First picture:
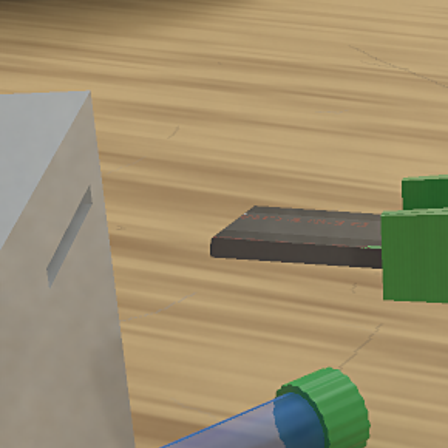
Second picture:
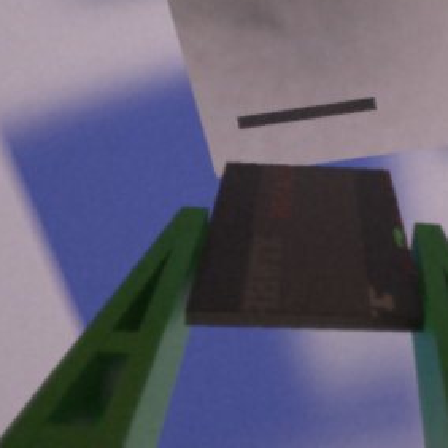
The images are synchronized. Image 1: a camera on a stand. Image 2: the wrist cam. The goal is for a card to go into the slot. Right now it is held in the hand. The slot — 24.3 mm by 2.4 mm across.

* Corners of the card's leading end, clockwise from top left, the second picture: (226, 160), (389, 169), (387, 181), (225, 173)
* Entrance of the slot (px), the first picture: (70, 234)
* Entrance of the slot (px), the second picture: (306, 113)
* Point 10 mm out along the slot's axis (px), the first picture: (160, 231)
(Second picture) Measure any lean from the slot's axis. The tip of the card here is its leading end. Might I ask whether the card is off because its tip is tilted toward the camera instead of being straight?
No
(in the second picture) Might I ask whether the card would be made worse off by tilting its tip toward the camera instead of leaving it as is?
No
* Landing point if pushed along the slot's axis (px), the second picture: (313, 113)
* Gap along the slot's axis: 18.0 mm
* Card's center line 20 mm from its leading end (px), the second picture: (307, 251)
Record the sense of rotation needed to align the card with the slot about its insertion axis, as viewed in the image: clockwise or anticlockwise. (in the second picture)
anticlockwise
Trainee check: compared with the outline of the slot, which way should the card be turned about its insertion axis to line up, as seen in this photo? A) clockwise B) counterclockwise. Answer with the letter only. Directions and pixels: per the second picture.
B
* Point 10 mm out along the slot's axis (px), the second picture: (302, 143)
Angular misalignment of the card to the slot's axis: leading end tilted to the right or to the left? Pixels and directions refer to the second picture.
Left
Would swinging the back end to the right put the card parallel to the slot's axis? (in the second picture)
No
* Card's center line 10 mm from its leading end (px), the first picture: (323, 236)
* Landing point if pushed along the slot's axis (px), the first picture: (68, 236)
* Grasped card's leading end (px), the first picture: (232, 230)
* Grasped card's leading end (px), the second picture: (308, 171)
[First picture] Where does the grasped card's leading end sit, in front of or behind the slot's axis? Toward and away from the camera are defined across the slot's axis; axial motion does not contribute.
In front
